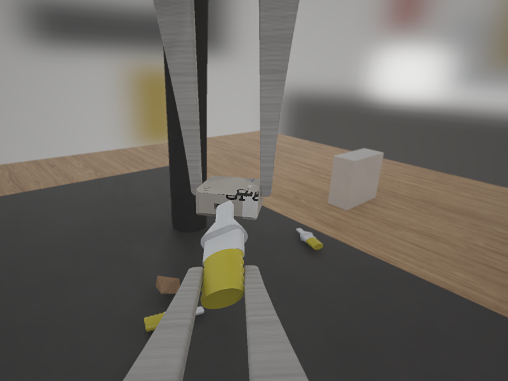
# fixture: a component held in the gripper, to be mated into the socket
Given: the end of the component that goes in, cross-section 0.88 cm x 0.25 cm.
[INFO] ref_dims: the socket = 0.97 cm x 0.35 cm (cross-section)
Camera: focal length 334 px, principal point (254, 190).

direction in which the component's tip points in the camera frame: [-0.05, -0.55, 0.83]
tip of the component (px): (225, 204)
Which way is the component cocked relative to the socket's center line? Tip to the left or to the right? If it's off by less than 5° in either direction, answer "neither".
left
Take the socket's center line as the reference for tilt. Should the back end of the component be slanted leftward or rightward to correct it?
It should be slanted leftward.
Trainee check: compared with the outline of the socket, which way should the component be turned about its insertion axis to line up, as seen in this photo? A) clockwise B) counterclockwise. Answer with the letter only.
A
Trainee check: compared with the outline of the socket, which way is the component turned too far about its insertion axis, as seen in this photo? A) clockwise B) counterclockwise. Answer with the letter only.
B
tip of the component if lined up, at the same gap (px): (220, 210)
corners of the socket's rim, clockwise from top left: (214, 203), (231, 204), (231, 210), (213, 209)
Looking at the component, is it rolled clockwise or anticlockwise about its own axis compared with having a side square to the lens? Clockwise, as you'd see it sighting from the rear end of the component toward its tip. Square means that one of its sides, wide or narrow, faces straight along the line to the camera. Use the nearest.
anticlockwise
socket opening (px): (222, 207)
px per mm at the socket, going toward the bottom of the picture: 1.7
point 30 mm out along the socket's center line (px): (208, 227)
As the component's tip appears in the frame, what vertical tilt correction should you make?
Tip tilted down
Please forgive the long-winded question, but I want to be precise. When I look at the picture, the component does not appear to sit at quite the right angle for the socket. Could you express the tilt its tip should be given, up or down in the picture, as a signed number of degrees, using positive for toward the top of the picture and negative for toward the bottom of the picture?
-18°
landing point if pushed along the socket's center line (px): (227, 200)
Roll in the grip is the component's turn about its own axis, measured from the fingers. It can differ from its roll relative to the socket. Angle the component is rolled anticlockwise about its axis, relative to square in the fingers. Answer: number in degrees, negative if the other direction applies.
26
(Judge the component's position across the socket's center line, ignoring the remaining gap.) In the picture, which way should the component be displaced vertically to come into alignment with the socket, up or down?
Down
